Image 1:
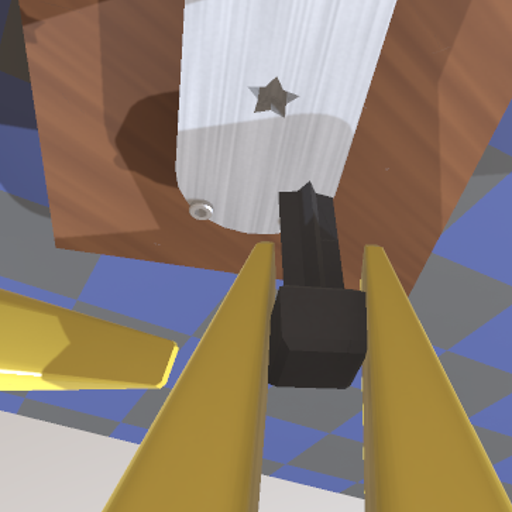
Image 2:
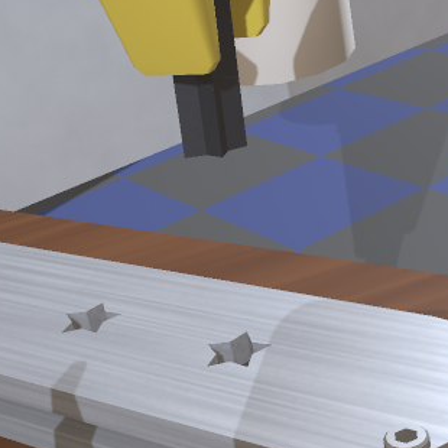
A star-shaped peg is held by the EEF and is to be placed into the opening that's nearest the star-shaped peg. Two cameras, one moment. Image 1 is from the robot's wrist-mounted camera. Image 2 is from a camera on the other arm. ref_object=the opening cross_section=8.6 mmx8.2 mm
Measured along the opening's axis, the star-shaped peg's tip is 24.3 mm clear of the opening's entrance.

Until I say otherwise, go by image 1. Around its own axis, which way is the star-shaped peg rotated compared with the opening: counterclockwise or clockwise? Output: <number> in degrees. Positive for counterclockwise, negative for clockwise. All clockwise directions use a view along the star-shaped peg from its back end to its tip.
-1

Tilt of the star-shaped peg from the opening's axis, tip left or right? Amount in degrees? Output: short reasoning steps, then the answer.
Tip at (303, 200)
20 mm back along its center line: (314, 323)
If it were straight, that would be at (297, 321)
The difference has a component of 17.5 px right
At about 8.39 px/mm, that's 17.5 / 8.39 = 2.1 mm
Its back end leans asin(2.1 / 20) = 6° that way, so its tip points left
Final answer: 6° left

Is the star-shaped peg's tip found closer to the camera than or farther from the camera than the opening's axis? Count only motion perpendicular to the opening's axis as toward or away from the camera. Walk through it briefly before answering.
Image 1: tip at (303, 200), opening at (272, 98)
Image 2: tip at (213, 149), opening at (236, 350)
Let g be the gap along the axis, d the offset away from image 1's camera, and s the offset to the right in image 1
s ≈ 6.0 mm
In image 1 it looks 13.4 mm out along the axis: 0.61 g + 0.79 d - 0.04 s = 13.4
In image 2 it looks 23.8 mm out along the axis: 0.86 g - 0.3 d + 0.41 s = 23.8
Solving: g = 24.3 mm, d = -1.5 mm
Final answer: closer
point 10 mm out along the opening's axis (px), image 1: (268, 137)
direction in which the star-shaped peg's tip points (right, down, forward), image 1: [-0.07, -0.75, 0.65]
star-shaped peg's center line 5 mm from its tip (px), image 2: (207, 108)
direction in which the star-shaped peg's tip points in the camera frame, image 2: [0.11, 0.91, 0.40]
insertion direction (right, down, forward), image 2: [0.17, 0.86, 0.47]
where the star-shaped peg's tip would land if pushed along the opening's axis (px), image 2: (249, 325)
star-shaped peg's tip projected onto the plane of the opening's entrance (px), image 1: (309, 94)
